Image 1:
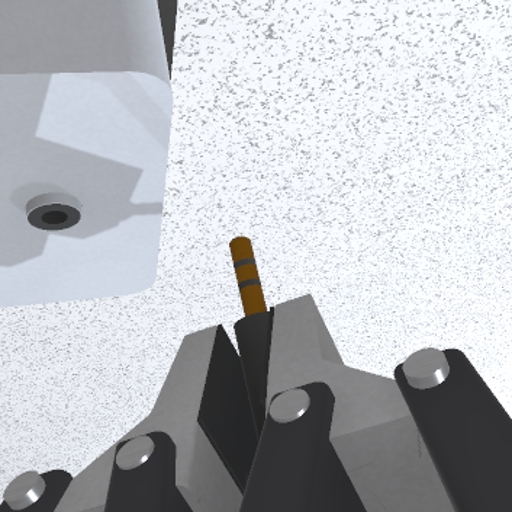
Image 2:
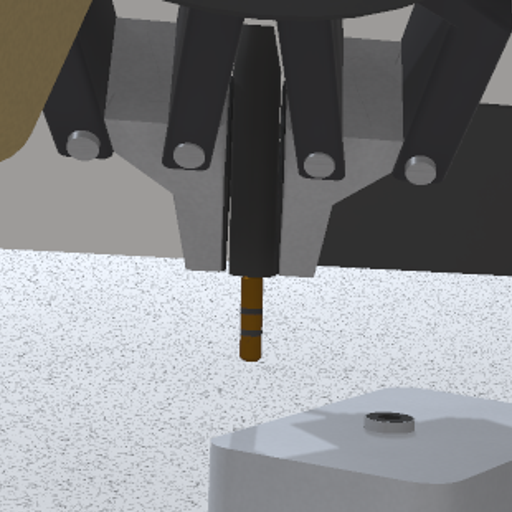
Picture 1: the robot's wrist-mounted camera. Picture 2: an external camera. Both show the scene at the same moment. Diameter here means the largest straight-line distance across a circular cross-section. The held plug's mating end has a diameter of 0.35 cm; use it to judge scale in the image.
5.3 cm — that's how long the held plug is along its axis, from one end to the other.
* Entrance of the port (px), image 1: [54, 217]
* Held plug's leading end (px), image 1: [239, 239]
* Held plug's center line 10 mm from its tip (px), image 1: [252, 297]
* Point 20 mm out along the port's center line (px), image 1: [63, 343]
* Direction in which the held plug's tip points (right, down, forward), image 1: [-0.23, -0.87, 0.43]
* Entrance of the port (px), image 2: [389, 417]
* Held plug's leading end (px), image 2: [250, 360]
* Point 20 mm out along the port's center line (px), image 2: [397, 291]
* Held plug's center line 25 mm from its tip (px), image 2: [254, 206]
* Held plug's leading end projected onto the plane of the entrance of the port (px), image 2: [249, 389]
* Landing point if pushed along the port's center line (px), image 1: [234, 214]
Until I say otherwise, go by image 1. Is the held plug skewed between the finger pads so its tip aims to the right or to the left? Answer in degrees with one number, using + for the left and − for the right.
1
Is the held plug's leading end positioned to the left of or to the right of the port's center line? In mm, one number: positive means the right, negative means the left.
27.0
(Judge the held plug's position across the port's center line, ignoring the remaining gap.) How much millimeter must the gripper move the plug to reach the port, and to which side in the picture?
27.0 mm to the left
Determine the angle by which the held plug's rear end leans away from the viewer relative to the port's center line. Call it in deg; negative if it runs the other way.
1
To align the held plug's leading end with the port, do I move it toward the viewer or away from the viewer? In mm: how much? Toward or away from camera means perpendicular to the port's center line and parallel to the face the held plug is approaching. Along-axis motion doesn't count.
5.8 mm toward
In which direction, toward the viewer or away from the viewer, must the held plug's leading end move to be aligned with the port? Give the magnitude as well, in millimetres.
5.8 mm toward
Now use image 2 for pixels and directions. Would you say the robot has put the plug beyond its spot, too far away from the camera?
Yes
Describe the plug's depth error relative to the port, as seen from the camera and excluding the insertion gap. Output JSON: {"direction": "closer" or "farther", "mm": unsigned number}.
{"direction": "farther", "mm": 16.2}
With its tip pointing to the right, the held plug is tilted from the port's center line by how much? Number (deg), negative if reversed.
1
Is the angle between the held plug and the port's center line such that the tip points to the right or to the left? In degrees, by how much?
1 deg right
